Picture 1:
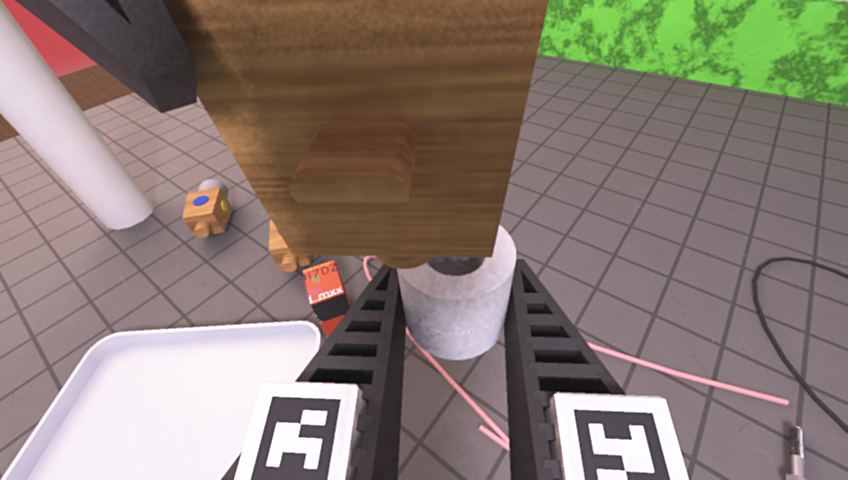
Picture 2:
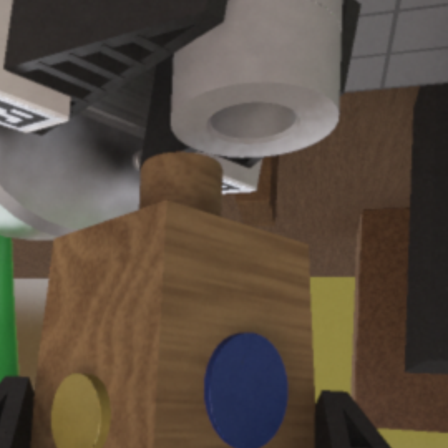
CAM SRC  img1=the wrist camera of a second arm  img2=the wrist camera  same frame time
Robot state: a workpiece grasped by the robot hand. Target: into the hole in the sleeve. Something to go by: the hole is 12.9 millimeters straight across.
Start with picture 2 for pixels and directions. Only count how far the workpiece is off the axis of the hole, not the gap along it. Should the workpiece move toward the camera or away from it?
away
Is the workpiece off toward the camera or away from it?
toward
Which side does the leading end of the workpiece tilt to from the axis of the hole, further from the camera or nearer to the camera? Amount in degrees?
0 degrees
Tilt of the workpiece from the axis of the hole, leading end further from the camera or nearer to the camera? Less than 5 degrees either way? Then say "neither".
neither
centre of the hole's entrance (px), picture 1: (454, 250)
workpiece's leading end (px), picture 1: (406, 244)
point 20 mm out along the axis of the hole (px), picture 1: (455, 170)
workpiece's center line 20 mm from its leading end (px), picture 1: (394, 150)
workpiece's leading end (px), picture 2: (181, 167)
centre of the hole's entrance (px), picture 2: (252, 124)
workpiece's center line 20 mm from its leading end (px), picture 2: (176, 298)
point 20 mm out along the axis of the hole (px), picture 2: (247, 253)
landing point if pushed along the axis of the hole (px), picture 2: (183, 118)
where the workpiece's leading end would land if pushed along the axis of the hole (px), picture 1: (409, 270)
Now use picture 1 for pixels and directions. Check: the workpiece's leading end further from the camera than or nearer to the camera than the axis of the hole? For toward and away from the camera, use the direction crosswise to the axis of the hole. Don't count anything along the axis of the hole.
nearer
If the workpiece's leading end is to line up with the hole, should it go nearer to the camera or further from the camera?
further
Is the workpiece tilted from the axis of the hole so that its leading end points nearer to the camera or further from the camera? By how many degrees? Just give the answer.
0 degrees
